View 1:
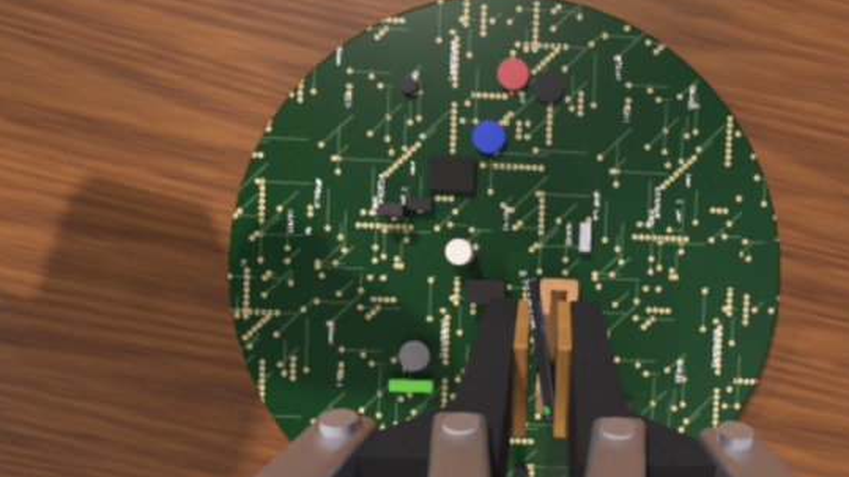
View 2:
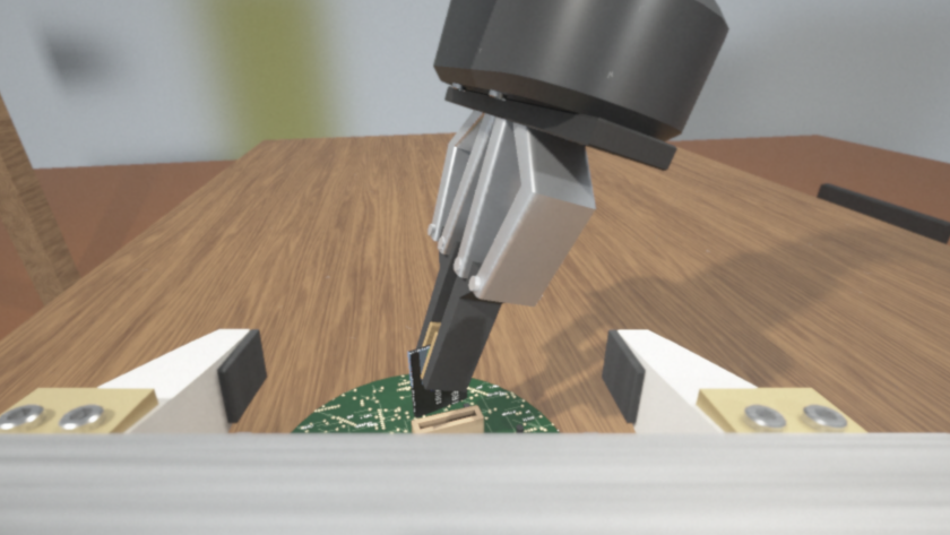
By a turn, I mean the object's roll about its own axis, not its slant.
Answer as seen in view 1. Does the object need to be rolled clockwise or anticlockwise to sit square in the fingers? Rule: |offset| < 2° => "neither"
Clockwise

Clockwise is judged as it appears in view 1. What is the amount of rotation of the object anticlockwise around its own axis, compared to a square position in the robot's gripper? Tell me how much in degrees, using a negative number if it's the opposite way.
+10

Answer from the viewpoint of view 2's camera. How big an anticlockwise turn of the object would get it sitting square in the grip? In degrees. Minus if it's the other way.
-10
